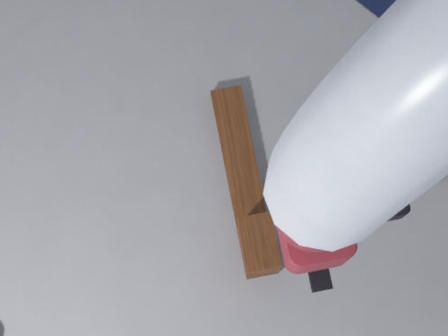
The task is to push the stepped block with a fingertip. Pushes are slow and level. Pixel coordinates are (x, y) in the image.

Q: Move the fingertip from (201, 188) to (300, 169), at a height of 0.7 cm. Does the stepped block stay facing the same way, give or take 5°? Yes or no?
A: No
